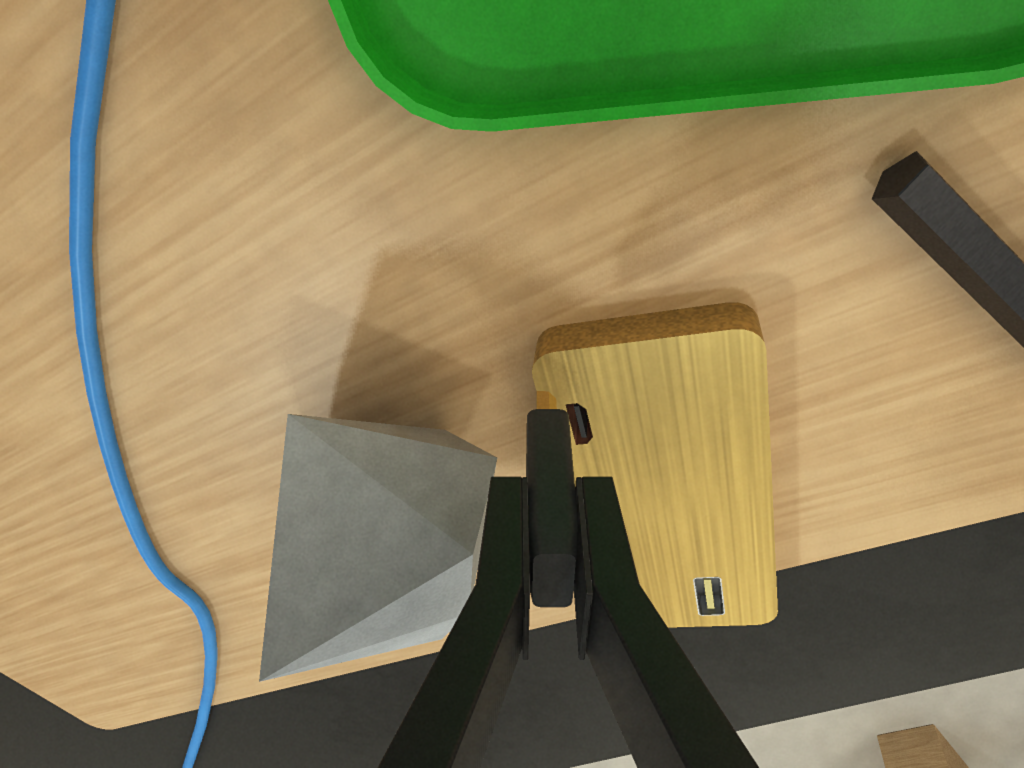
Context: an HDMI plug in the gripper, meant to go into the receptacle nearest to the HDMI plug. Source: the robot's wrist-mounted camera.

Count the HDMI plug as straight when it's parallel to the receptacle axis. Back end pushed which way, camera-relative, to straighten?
Away from the camera.
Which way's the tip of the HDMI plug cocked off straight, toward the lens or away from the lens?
Away
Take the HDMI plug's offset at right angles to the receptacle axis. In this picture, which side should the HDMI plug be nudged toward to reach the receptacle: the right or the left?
It should be nudged toward the right.
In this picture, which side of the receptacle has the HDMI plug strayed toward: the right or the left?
It has strayed toward the left.
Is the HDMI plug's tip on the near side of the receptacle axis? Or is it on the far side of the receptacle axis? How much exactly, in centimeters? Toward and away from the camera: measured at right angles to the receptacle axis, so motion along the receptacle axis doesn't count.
1.8 cm to the near side
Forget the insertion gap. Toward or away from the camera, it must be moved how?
Away from the camera
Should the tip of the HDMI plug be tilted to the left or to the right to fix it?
The tip should be tilted to the right.
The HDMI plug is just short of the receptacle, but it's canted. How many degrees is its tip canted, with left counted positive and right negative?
+7°
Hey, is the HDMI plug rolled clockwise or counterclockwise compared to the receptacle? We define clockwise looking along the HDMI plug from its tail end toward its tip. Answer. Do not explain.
Clockwise
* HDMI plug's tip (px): (545, 414)
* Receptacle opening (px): (580, 424)
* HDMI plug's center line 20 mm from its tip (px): (548, 474)
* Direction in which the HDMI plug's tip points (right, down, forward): [0.01, -0.60, 0.80]
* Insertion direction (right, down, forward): [0.13, -0.62, 0.77]
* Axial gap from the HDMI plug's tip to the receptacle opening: 1.8 cm
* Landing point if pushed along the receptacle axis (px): (552, 367)
